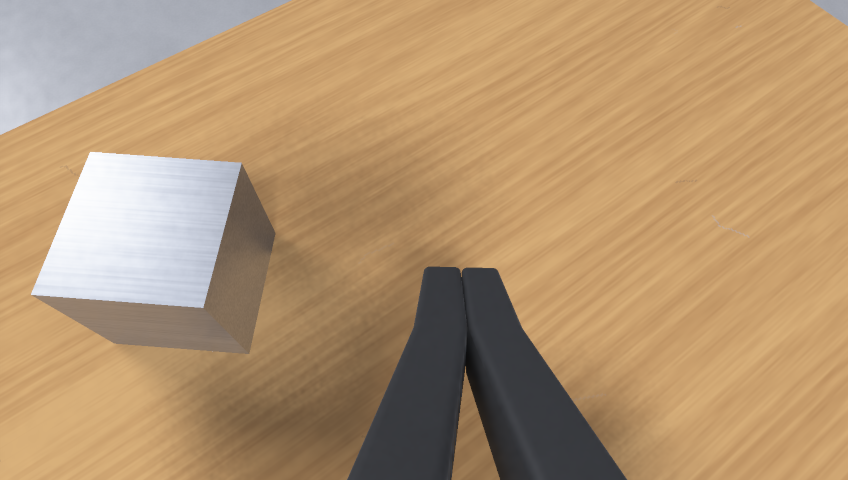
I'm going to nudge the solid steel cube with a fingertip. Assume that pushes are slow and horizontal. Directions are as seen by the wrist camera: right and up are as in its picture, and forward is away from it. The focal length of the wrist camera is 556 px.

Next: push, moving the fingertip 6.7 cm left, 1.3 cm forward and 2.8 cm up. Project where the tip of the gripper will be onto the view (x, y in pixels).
(200, 179)

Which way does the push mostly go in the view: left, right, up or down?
left

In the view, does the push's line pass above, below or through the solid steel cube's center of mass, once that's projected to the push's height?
Above it

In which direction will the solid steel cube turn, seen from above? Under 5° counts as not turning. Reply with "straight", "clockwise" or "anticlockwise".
anticlockwise

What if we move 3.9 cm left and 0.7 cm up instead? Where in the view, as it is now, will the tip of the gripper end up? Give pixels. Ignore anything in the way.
(295, 263)

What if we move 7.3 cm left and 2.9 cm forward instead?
(204, 282)

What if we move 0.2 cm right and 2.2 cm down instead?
(467, 385)

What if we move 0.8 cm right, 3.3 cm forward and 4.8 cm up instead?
(478, 119)

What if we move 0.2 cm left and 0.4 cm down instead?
(453, 307)

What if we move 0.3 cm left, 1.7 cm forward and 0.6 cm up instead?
(444, 263)

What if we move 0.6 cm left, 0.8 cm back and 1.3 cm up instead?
(436, 237)
